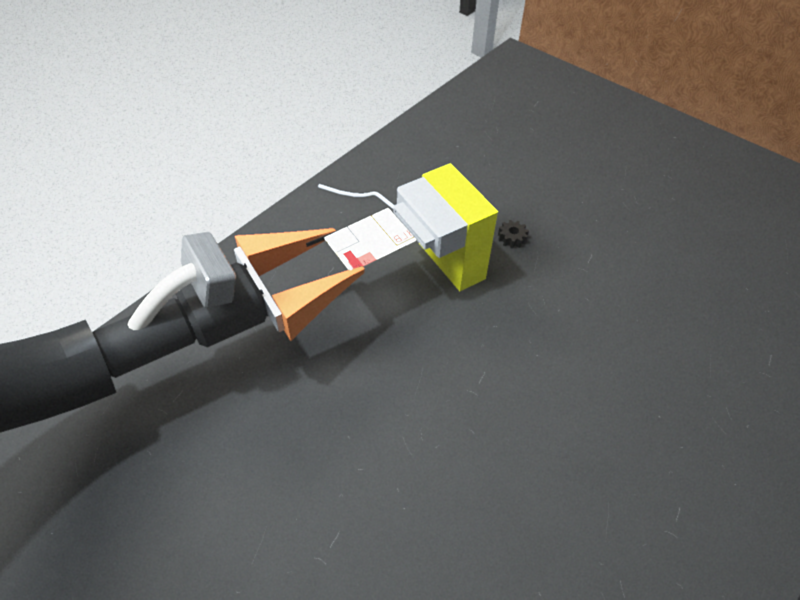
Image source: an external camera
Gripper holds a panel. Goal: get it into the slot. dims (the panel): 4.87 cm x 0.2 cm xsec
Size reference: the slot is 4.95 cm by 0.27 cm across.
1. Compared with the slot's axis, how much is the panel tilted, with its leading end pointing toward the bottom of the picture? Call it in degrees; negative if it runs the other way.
-2
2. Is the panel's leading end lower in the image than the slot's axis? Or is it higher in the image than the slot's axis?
higher
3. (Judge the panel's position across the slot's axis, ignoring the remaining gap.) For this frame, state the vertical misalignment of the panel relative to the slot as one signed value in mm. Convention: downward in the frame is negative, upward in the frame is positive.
+5.2 mm
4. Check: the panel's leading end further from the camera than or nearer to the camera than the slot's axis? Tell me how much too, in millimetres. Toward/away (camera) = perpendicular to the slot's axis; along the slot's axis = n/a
Unclear from this view: probably between 0.0 mm and 11.0 mm further. A closer look or another angle would help.
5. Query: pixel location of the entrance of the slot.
(408, 227)
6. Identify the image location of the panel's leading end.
(402, 224)
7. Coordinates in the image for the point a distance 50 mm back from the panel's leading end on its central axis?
(355, 246)
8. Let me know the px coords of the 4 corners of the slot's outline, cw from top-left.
(395, 210), (423, 243), (423, 245), (395, 212)
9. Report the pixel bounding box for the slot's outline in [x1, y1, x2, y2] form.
[395, 210, 423, 245]
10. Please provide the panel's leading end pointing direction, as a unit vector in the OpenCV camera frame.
[0.84, -0.44, 0.32]
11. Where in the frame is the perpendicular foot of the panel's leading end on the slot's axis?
(406, 228)
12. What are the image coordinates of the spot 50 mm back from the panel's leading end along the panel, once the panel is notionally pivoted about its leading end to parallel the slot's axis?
(355, 244)
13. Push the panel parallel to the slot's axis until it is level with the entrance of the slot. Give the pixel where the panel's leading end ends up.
(404, 223)
